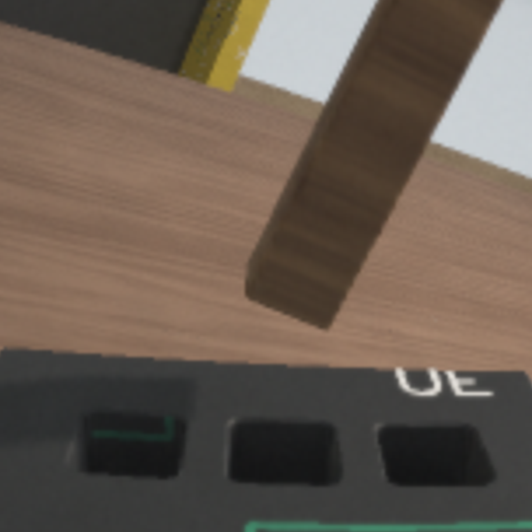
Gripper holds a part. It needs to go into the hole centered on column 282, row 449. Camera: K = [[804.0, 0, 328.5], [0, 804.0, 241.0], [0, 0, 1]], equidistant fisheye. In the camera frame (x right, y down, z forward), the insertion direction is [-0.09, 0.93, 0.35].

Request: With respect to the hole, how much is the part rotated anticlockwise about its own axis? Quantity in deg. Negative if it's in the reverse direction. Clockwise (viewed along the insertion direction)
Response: 0.0
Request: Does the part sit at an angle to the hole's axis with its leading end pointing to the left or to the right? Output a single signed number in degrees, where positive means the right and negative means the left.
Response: -21.0
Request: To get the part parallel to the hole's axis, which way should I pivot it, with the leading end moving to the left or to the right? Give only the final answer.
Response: right
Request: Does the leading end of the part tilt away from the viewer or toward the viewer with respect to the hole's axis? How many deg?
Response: toward, 1.4 degrees
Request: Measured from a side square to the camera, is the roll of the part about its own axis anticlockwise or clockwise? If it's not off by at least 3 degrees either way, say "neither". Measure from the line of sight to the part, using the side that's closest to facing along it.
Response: anticlockwise
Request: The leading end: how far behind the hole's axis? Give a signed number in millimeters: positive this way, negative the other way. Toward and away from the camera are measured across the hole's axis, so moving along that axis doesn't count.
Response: 14.8
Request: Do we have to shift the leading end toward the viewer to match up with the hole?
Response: yes
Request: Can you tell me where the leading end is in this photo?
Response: (286, 296)
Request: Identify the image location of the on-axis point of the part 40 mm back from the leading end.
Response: (430, 15)
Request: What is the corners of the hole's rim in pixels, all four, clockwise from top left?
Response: (229, 417), (332, 421), (341, 484), (226, 480)
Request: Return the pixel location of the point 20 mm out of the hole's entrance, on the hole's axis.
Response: (293, 301)
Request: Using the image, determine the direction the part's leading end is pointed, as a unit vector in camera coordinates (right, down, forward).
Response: [-0.44, 0.85, 0.29]
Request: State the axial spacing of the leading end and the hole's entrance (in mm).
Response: 13.8 mm
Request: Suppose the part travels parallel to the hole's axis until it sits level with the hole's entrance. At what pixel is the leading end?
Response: (280, 387)
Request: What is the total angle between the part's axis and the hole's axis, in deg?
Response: 21.1 degrees
